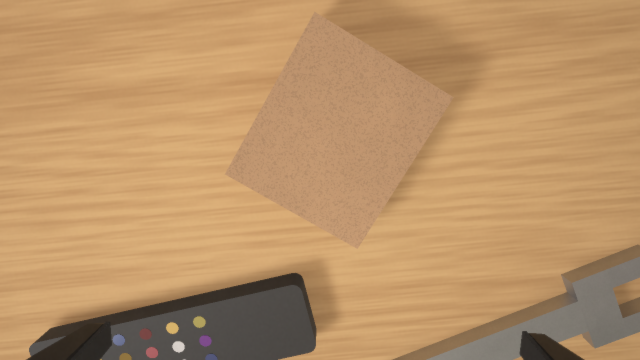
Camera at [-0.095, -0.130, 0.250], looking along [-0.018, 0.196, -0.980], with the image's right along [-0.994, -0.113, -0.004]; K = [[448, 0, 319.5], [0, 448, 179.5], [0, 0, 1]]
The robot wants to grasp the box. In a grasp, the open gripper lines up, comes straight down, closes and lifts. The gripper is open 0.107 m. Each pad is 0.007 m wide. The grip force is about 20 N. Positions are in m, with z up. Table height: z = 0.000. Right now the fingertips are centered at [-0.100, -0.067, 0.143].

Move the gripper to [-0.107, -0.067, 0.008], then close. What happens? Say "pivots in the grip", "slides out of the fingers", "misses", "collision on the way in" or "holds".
slides out of the fingers
